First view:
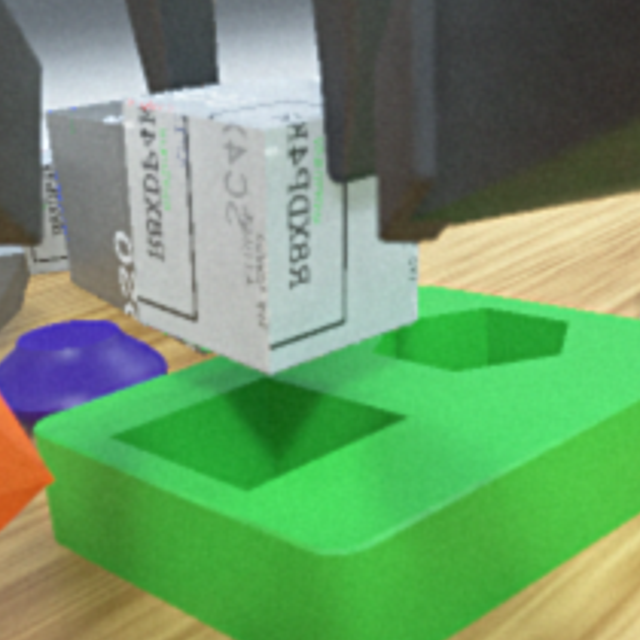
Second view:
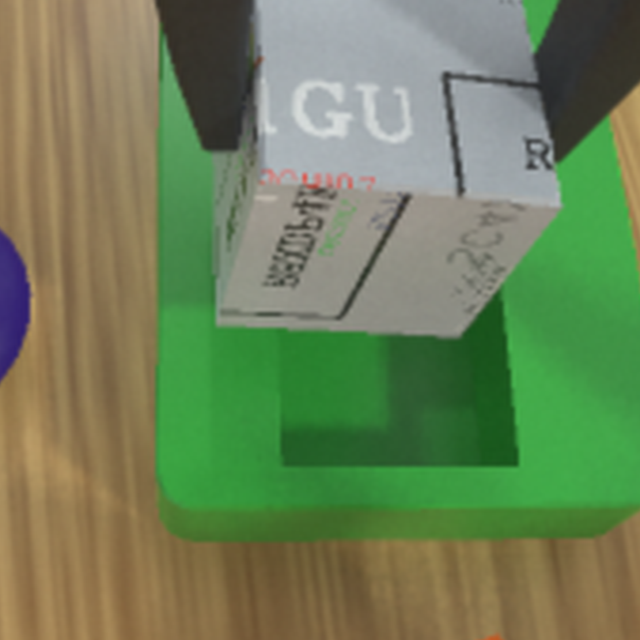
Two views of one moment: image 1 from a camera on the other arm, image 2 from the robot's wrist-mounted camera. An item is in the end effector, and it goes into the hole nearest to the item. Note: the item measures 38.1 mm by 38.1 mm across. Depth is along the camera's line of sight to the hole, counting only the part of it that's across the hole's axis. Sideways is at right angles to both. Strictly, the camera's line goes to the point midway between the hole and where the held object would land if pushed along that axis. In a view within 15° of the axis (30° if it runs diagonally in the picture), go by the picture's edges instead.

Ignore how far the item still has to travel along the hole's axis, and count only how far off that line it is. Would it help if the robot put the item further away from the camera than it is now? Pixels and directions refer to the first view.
No
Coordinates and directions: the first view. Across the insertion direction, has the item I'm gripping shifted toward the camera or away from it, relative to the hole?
It has shifted away from the camera.
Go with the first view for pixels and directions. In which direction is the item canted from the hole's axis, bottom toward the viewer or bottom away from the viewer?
Away
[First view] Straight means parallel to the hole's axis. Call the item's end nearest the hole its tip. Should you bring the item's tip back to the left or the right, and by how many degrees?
The right, 4°
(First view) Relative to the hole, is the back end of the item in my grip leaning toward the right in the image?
Yes
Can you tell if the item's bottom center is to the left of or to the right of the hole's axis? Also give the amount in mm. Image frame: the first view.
Right, 5.5 mm
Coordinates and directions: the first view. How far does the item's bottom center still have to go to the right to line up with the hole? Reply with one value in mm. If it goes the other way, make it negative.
-5.5
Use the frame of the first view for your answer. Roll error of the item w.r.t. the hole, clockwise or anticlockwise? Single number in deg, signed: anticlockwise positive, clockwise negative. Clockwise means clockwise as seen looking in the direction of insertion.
0
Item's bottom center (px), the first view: (276, 323)
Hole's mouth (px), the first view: (257, 426)
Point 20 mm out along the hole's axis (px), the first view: (246, 321)
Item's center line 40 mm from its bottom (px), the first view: (272, 112)
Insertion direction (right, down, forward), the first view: [0.10, 0.92, 0.38]
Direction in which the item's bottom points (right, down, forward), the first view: [0.03, 0.90, 0.43]
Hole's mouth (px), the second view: (395, 353)
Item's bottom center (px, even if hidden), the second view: (332, 224)
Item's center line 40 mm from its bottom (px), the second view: (397, 77)
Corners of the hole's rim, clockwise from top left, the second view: (274, 246), (496, 251), (519, 466), (281, 467)
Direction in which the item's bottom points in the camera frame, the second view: [-0.09, 0.29, 0.95]
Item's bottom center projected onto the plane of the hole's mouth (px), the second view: (322, 261)
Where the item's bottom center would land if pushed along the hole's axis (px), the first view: (282, 387)
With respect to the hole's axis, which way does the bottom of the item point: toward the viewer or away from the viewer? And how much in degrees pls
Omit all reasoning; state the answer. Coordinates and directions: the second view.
Toward, 3°
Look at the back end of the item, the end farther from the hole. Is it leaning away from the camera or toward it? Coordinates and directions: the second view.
Away
